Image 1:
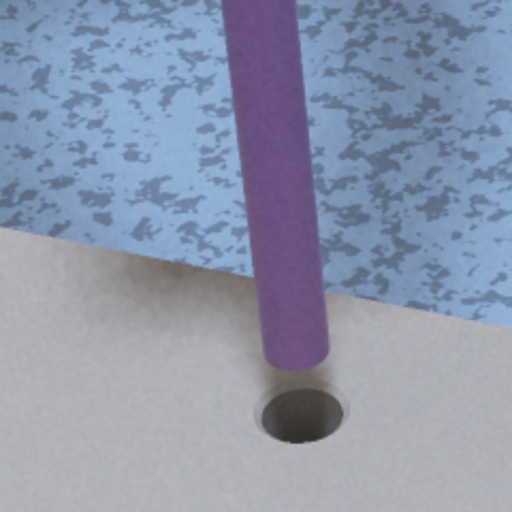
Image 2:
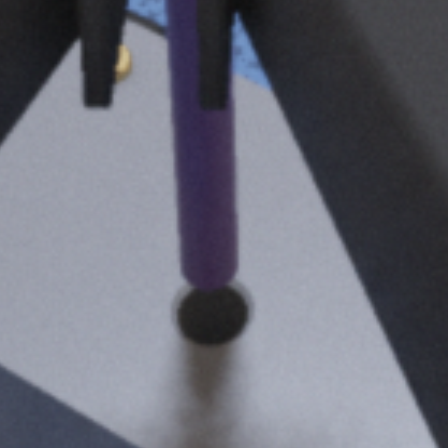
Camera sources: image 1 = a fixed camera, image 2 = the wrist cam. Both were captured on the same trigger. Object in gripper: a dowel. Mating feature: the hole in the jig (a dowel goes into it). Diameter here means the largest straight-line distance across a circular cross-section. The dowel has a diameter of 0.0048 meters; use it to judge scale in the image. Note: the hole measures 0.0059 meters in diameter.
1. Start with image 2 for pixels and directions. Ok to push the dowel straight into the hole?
Yes. It's lined up and straight, so guide it straight in.
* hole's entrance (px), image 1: (301, 410)
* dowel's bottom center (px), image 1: (296, 348)
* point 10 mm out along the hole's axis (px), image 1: (290, 304)
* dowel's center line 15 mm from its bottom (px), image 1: (277, 179)
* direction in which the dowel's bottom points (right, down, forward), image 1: [0.05, 0.74, 0.68]
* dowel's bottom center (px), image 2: (209, 264)
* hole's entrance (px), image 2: (212, 310)
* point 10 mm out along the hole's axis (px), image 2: (209, 236)
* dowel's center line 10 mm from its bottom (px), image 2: (206, 187)
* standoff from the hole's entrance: 6 mm
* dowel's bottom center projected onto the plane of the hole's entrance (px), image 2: (211, 308)
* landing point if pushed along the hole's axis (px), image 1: (303, 411)
